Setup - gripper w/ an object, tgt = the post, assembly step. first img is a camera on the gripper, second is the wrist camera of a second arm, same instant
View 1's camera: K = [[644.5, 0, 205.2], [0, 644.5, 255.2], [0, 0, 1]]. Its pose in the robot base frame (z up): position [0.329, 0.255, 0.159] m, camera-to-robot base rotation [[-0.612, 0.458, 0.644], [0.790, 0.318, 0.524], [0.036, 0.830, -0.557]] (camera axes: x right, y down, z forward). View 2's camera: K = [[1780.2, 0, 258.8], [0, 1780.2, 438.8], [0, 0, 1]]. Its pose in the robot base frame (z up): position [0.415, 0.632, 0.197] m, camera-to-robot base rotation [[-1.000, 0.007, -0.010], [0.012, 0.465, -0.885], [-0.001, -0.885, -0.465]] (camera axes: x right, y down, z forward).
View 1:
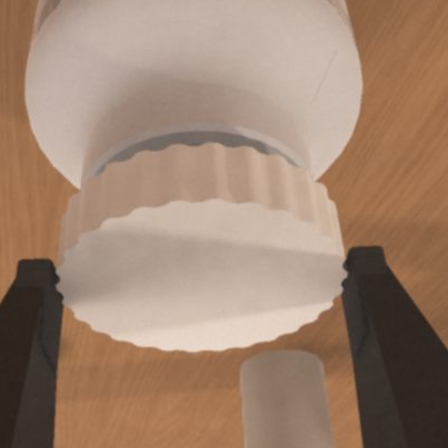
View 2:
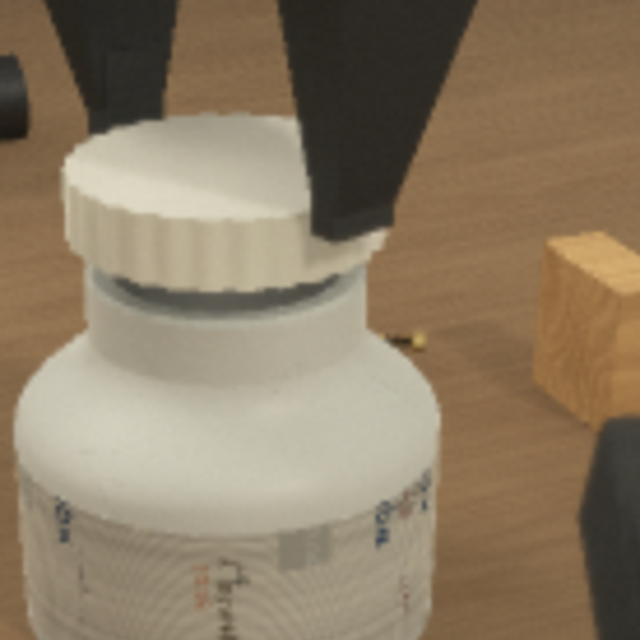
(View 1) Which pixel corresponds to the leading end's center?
(200,238)
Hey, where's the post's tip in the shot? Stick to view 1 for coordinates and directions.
(198,212)
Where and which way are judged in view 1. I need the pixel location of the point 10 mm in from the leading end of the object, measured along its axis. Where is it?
(201,277)
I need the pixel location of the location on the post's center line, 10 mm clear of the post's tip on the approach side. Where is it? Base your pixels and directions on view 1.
(199,249)
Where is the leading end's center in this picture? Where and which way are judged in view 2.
(226,229)
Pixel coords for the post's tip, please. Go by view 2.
(225,266)
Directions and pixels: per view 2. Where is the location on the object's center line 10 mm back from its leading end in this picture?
(225,177)
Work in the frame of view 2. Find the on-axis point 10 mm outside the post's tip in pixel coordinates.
(225,215)
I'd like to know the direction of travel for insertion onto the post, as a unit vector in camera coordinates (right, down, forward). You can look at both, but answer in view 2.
[0.00, 0.89, 0.47]
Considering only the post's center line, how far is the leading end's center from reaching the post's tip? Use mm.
7.1 mm
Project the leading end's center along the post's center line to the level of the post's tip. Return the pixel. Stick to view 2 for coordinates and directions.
(226,266)
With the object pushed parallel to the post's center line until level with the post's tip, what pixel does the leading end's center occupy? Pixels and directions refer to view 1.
(199,211)
